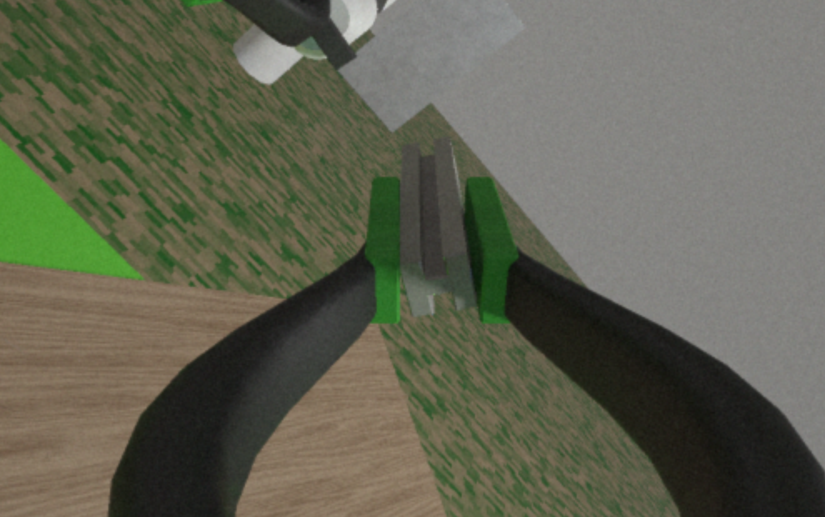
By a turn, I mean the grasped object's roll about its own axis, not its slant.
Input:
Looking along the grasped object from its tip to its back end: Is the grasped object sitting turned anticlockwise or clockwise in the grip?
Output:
Clockwise
